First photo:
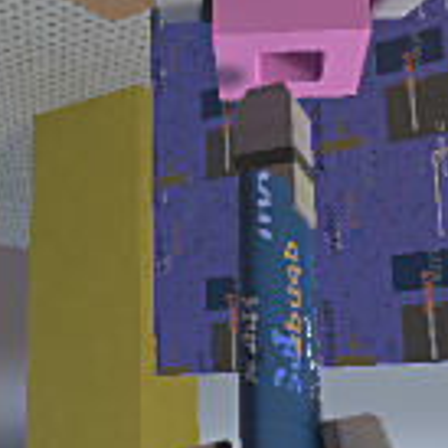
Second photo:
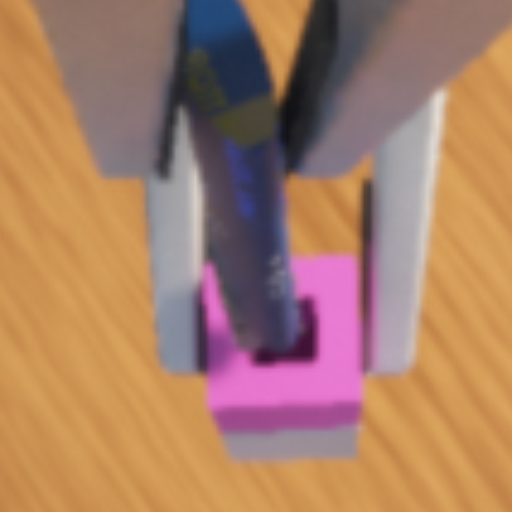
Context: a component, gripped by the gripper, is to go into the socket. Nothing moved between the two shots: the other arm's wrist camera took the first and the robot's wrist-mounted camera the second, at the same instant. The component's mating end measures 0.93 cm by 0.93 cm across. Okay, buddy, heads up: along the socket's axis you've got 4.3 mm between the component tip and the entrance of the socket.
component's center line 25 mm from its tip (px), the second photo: [249, 250]
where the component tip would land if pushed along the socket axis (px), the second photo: [262, 332]
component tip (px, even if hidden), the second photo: [261, 324]
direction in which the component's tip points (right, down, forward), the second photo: [0.19, 0.29, 0.94]
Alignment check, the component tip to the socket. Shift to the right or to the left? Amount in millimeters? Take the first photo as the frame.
2.9 mm right
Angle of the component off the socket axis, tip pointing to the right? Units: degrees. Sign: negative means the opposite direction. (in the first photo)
0
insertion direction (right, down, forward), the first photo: [-0.01, -0.95, 0.30]
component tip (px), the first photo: [271, 93]
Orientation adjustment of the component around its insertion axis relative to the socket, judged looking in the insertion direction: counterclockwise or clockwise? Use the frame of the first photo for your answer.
clockwise
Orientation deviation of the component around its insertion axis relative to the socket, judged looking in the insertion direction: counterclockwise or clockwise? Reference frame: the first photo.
counterclockwise
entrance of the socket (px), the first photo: [289, 67]
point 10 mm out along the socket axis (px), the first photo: [292, 127]
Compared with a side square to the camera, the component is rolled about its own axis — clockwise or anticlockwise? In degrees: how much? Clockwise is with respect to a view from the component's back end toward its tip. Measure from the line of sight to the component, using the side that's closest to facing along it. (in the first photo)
18° anticlockwise
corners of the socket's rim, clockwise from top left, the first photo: [254, 52], [326, 49], [321, 80], [255, 83]
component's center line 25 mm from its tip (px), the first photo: [276, 247]
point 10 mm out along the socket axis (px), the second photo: [279, 311]
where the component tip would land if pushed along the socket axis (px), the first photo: [270, 68]
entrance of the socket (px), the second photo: [282, 331]
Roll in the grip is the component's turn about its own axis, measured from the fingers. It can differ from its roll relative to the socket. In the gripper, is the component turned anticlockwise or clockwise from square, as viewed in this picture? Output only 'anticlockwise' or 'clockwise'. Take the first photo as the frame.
anticlockwise
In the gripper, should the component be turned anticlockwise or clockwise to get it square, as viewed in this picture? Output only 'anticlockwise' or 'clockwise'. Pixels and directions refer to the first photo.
clockwise
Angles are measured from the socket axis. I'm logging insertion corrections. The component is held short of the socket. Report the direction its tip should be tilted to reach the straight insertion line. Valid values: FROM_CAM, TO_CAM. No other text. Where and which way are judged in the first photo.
TO_CAM
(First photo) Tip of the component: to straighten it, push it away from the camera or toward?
Toward
